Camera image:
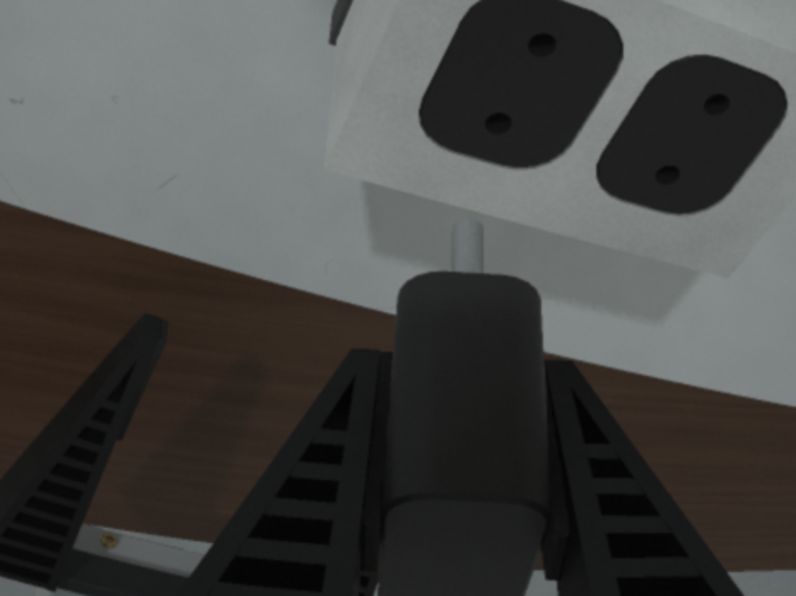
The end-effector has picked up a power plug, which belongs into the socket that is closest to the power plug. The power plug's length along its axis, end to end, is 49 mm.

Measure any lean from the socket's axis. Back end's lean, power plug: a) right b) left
b

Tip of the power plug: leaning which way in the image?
Right

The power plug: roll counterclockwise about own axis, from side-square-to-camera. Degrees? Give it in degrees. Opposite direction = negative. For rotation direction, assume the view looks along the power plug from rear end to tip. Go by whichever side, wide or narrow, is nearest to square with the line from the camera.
-3.9

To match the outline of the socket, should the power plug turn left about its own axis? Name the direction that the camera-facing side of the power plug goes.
No
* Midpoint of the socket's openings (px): [519, 85]
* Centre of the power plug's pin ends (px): [462, 271]
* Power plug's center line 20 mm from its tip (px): [460, 381]
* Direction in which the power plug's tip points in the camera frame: [0.04, -0.63, 0.77]
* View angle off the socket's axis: 37.3°
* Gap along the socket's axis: 45 mm
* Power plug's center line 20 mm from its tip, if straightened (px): [468, 380]
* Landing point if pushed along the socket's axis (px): [451, 88]
